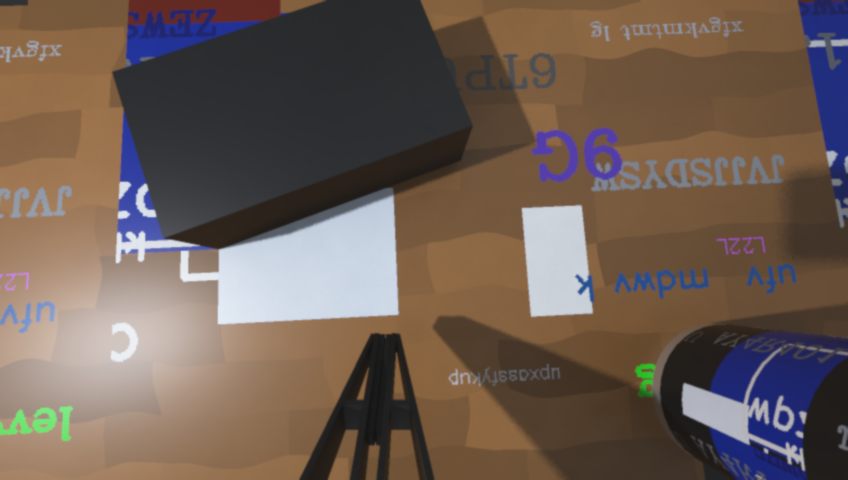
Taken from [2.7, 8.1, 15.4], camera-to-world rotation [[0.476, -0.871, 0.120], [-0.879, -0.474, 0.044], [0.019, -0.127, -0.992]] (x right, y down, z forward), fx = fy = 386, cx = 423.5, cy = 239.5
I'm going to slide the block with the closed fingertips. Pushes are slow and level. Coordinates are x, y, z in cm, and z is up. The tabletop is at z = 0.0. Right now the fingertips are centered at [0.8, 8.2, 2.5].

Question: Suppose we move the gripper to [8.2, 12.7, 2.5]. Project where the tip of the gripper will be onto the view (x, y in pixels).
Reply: [376, 89]

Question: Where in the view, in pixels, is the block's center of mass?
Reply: [307, 121]

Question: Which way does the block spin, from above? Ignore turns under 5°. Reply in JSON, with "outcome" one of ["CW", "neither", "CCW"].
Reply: {"outcome": "CCW"}
